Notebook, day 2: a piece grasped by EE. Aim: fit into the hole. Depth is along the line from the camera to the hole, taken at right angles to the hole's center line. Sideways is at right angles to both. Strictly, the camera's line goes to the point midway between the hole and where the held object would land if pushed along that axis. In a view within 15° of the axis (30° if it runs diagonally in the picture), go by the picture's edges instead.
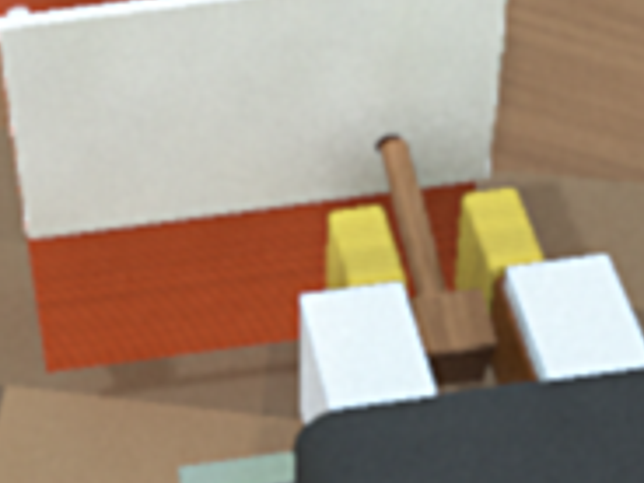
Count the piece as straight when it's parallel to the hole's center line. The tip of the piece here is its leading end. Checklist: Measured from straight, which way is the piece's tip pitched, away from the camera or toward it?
The tip is pitched 14° toward the camera.
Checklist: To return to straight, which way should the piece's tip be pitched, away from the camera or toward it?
The tip should be pitched 14° away from the camera.
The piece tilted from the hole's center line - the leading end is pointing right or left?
right
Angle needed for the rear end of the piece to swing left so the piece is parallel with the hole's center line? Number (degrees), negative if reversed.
-4
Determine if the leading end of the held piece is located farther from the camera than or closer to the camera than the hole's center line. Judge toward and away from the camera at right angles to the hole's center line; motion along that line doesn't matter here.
closer
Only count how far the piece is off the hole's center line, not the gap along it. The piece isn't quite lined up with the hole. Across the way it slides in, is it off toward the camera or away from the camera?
toward
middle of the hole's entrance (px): [389, 145]
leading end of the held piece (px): [394, 147]
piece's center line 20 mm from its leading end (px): [420, 249]
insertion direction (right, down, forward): [-0.11, -0.69, 0.71]
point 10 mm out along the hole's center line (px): [402, 184]
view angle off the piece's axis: 58°
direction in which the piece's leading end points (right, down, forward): [-0.13, -0.85, 0.52]
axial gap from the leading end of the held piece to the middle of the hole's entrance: 4 mm
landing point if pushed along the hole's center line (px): [389, 132]
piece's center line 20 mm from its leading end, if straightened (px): [422, 230]
